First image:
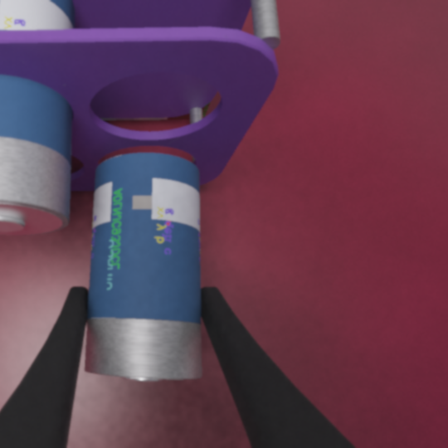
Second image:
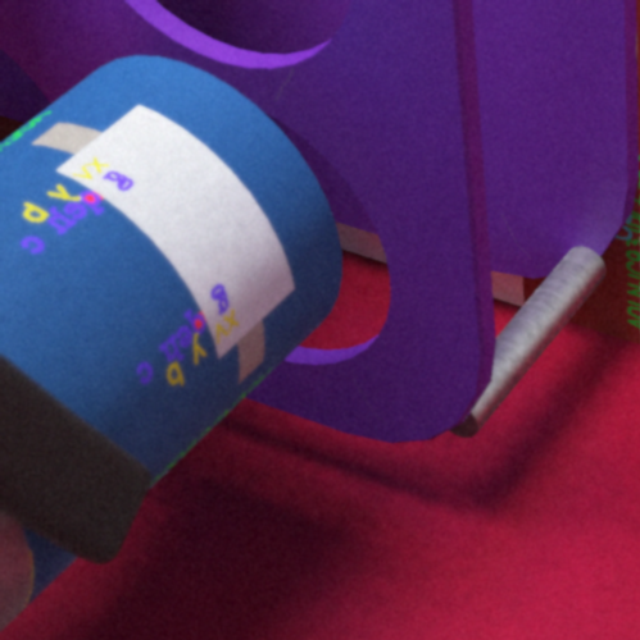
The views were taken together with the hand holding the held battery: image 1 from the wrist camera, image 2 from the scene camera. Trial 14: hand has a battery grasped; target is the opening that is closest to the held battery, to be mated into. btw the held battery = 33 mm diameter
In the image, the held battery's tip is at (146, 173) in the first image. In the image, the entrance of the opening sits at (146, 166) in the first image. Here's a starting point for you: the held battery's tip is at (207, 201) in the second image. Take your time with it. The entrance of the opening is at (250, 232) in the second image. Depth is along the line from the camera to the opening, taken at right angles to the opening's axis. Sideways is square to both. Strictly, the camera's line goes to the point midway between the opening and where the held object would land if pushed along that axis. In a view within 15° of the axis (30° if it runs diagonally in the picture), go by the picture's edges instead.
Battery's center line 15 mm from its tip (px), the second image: (111, 283)
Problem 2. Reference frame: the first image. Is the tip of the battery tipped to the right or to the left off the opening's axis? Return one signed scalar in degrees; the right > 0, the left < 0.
2.2
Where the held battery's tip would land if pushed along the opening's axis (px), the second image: (238, 171)
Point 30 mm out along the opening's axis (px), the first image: (147, 253)
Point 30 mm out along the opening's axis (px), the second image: (73, 408)
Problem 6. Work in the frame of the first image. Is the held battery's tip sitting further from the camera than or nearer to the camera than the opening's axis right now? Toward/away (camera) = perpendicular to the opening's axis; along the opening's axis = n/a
Nearer
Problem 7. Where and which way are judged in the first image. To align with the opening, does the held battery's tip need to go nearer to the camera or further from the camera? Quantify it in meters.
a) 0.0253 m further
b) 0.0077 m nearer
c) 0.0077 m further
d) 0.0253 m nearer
c
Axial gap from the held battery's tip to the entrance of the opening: 0.0055 m
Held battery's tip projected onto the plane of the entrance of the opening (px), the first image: (146, 157)
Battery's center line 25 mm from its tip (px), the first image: (145, 250)
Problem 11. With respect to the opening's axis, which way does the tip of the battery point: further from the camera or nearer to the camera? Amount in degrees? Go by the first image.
1.2° further
